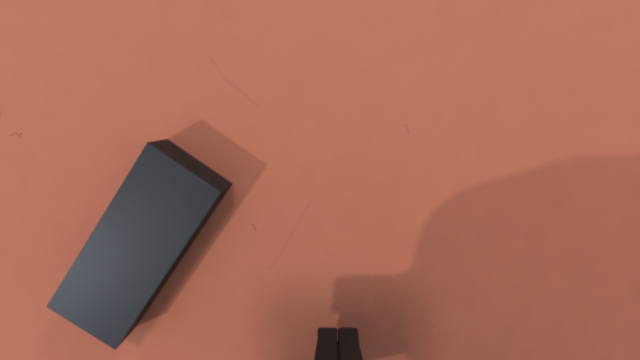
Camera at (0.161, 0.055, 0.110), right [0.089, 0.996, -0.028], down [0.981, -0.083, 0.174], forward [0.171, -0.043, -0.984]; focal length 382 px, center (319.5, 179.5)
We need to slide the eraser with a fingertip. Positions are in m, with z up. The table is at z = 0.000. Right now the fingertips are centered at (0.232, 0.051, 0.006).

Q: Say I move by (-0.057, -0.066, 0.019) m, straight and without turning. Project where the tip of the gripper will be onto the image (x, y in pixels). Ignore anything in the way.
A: (35, 199)

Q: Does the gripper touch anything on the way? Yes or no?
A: No

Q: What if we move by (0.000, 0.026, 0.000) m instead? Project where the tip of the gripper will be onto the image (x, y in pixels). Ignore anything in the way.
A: (425, 345)

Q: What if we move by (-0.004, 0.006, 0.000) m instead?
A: (355, 338)

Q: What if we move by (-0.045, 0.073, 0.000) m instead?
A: (592, 183)
